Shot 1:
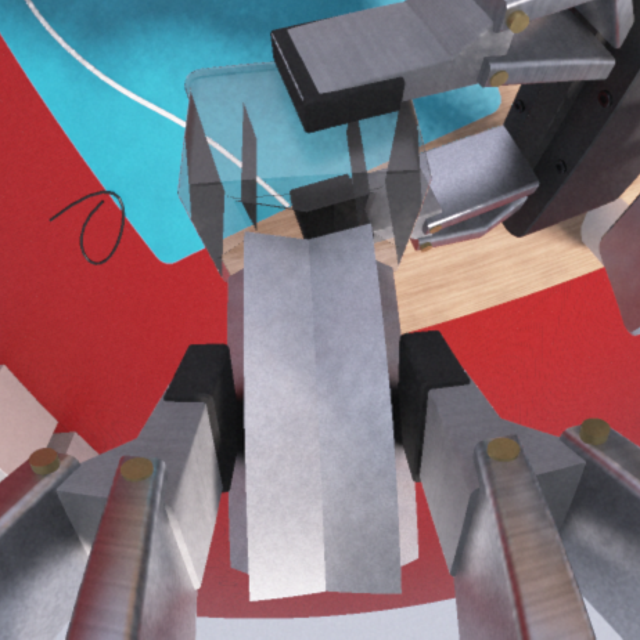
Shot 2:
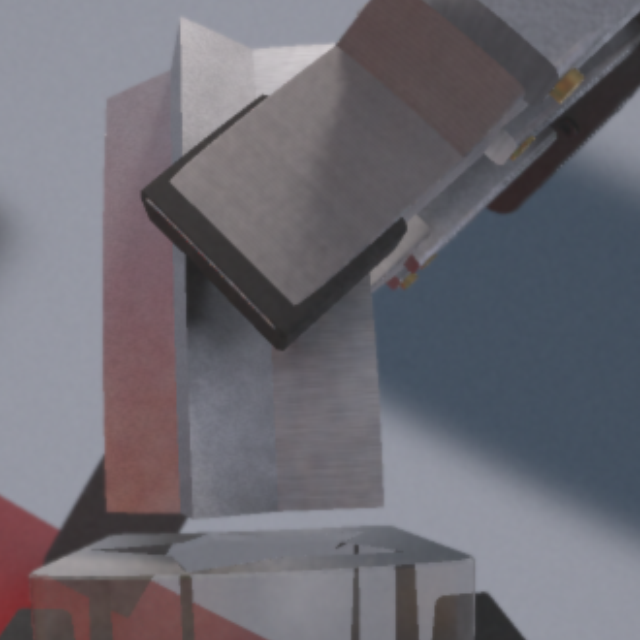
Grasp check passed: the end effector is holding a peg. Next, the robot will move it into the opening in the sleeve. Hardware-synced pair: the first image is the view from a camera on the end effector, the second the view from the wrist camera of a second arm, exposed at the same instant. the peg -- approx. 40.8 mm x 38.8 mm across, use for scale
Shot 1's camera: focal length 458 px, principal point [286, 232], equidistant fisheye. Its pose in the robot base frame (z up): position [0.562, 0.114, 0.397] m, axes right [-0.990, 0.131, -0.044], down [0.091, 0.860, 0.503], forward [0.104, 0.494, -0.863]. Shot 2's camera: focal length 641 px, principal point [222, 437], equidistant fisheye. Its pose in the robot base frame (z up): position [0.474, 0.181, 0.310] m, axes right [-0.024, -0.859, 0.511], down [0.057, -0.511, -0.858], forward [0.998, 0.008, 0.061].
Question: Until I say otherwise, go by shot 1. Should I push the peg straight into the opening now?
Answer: Yes. It's lined up and straight, so slide it straight in.
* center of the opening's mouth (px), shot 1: [308, 239]
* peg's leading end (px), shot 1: [309, 262]
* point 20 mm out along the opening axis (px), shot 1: [312, 321]
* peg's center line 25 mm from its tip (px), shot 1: [315, 369]
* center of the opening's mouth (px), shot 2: [251, 546]
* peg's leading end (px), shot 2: [250, 507]
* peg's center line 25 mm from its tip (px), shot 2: [243, 340]
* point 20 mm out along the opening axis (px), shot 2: [246, 411]
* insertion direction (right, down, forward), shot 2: [0.04, 1.00, -0.06]
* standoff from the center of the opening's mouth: 5.7 mm
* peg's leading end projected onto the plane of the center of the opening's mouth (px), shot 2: [251, 546]
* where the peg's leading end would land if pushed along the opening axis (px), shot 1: [308, 239]
